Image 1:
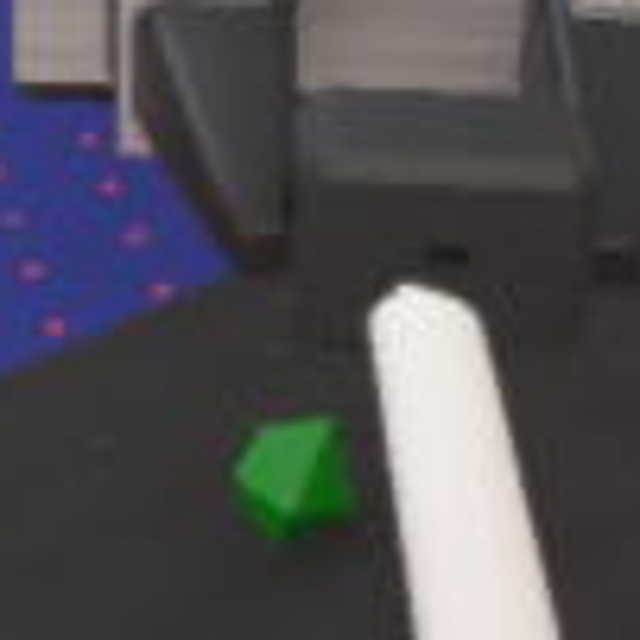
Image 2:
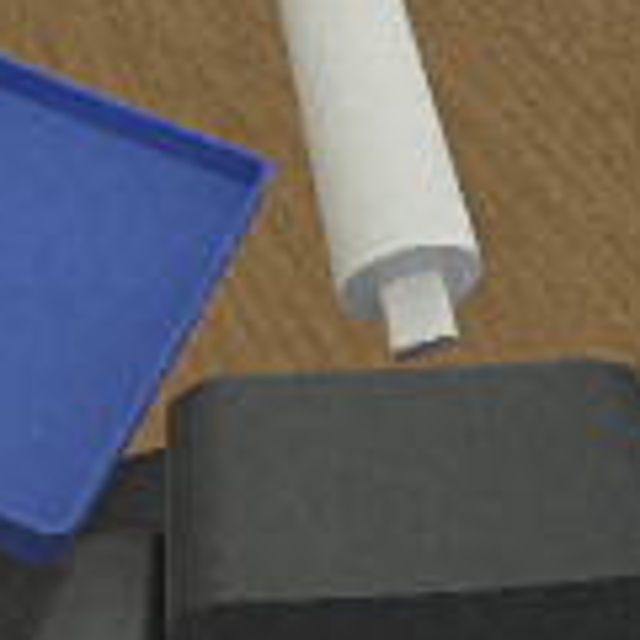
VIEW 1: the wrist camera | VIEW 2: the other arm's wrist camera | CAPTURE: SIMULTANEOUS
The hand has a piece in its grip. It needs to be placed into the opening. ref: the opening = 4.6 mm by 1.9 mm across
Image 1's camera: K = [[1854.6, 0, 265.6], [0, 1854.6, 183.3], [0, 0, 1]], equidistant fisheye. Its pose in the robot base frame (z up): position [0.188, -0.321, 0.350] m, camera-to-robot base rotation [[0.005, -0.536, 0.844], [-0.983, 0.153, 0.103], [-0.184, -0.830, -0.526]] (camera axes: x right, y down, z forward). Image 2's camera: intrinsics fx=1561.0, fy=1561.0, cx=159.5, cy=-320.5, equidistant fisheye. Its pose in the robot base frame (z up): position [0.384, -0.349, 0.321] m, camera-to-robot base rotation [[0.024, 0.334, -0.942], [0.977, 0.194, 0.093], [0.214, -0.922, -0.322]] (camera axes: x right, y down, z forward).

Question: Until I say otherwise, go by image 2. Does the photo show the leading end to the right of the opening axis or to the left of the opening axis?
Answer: Right

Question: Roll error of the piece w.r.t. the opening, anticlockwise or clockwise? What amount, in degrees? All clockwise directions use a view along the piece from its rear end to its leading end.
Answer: Unclear from this view: somewhere between 29.0° clockwise and 1.0° anticlockwise. A closer look or another angle would help.
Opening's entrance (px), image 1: [447, 255]
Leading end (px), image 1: [419, 297]
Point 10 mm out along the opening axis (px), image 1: [455, 313]
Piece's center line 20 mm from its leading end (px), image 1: [446, 432]
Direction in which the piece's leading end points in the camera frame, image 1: [-0.03, -0.45, 0.89]
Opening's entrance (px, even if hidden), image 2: [393, 440]
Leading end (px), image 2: [425, 348]
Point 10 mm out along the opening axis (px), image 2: [376, 315]
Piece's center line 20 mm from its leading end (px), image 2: [373, 138]
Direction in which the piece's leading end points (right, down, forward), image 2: [0.06, 0.42, -0.90]
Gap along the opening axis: 7 mm
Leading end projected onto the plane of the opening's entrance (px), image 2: [440, 439]
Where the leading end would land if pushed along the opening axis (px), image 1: [415, 256]

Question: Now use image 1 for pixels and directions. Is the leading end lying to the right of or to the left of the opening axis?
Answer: Left

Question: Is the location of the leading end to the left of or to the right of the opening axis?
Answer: Left
